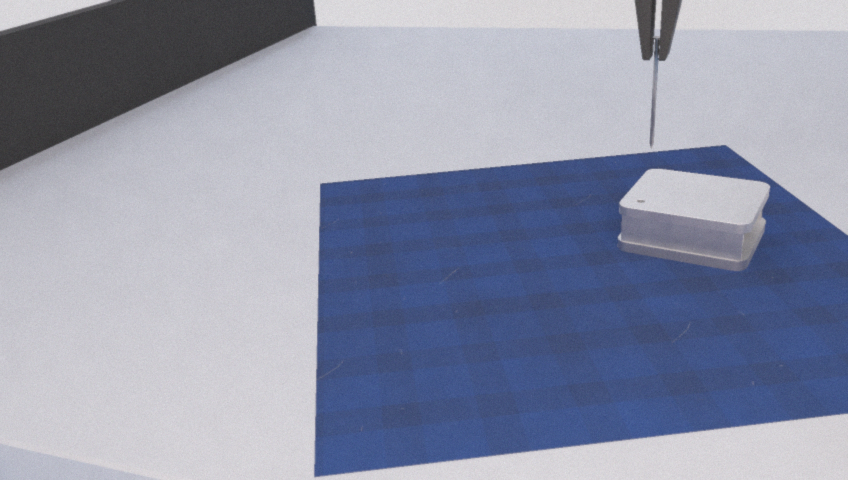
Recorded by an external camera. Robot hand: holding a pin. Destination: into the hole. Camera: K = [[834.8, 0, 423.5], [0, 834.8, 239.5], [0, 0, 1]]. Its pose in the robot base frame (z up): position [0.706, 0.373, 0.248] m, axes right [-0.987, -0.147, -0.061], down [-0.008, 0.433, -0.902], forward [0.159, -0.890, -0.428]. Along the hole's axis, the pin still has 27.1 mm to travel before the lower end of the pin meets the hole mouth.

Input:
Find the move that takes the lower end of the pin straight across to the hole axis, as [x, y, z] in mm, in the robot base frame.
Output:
[7.3, 22.7, 0.0]
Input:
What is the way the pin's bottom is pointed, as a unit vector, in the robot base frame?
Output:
[0.00, 0.02, -1.00]
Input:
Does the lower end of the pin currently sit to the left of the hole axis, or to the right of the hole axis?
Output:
Right
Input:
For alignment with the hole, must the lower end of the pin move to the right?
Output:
No
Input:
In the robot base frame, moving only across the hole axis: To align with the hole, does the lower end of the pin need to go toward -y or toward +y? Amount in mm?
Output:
+y, 22.7 mm
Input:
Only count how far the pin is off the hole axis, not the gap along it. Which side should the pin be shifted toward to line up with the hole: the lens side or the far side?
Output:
the lens side
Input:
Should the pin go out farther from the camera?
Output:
No
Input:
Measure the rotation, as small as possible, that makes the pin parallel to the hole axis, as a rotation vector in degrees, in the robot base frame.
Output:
[-1, 0, 0]
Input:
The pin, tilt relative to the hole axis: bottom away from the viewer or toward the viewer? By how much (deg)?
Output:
Toward, 1 degree
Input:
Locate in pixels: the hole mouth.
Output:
(640,200)
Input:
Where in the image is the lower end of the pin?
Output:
(651,149)
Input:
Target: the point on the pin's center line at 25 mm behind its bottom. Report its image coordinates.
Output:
(653,111)
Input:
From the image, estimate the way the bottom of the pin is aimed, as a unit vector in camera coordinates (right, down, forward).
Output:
[0.06, 0.91, 0.41]
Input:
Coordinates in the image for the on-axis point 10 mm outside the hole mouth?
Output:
(641,186)
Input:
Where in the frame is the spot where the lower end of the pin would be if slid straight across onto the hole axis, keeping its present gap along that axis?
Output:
(642,161)
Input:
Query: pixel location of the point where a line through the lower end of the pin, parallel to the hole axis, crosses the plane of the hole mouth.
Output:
(649,187)
